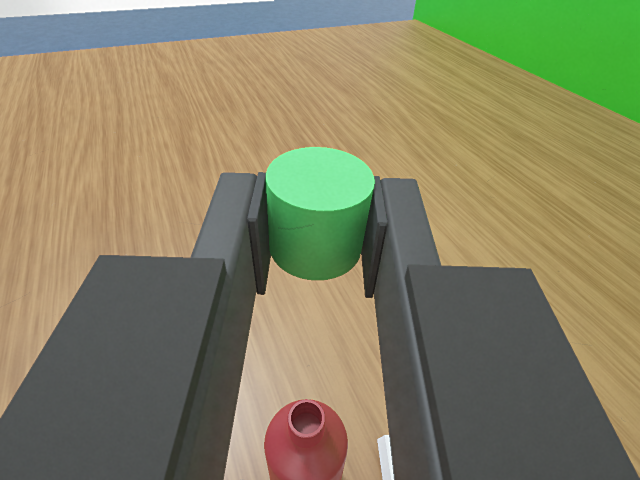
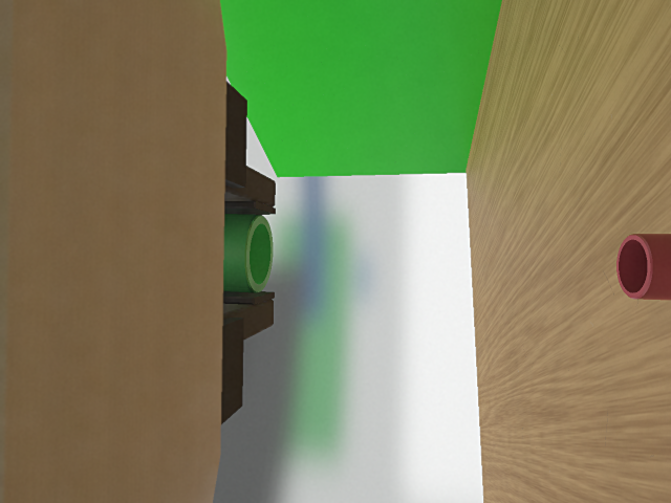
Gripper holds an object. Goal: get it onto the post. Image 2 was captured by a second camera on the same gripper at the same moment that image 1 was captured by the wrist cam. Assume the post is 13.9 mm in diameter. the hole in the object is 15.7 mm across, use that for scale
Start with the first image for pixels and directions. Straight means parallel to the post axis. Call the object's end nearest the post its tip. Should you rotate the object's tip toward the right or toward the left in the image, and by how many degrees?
Toward the right, 1.7°
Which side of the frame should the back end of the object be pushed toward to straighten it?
Left
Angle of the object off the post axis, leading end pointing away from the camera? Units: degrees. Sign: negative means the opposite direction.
1.1
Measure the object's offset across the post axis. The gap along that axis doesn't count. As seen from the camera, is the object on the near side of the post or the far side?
far
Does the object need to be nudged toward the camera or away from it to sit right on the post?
Toward it
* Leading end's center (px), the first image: [315, 245]
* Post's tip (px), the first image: [306, 417]
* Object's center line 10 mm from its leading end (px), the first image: [317, 211]
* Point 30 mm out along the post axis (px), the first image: [306, 378]
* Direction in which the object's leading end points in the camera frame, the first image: [-0.06, 0.71, 0.70]
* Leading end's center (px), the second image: [260, 254]
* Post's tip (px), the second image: [632, 266]
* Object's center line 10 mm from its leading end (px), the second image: [224, 252]
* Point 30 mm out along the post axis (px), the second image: [484, 263]
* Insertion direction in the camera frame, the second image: [0.98, 0.01, -0.18]
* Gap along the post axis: 84.6 mm
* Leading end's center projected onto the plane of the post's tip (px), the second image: [624, 259]
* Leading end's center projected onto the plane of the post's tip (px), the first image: [310, 408]
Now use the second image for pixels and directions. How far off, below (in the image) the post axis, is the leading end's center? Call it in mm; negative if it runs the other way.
-1.5
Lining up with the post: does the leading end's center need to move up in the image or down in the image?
Down
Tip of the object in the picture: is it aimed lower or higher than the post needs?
lower
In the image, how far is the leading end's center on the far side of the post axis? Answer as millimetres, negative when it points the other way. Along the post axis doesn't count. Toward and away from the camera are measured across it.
3.2
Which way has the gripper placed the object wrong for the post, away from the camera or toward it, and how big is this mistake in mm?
Away from the camera, 3.2 mm.
